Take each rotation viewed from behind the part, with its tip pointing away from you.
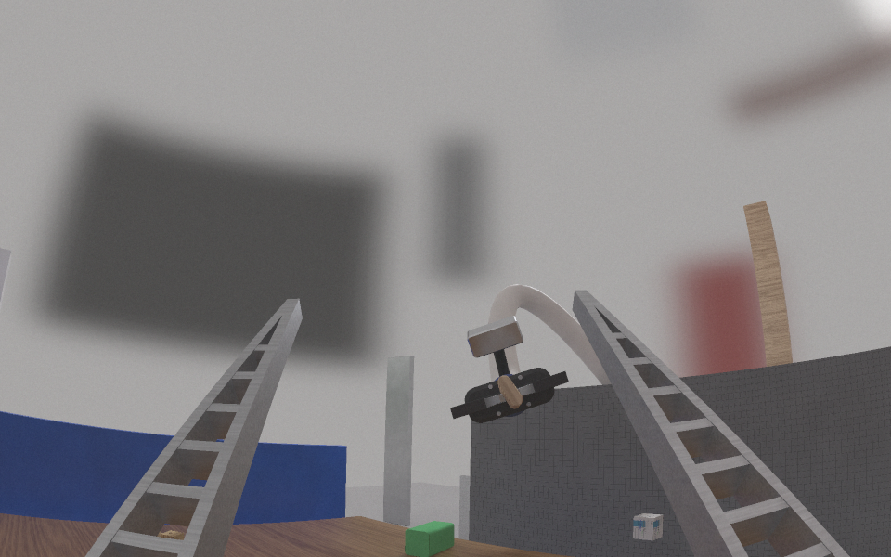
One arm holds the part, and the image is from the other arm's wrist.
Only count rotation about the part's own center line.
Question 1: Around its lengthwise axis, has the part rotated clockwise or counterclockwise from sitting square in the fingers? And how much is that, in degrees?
17° clockwise

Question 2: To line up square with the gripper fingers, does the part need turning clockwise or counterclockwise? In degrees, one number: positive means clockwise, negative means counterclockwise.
-17

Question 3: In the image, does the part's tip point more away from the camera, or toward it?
Toward
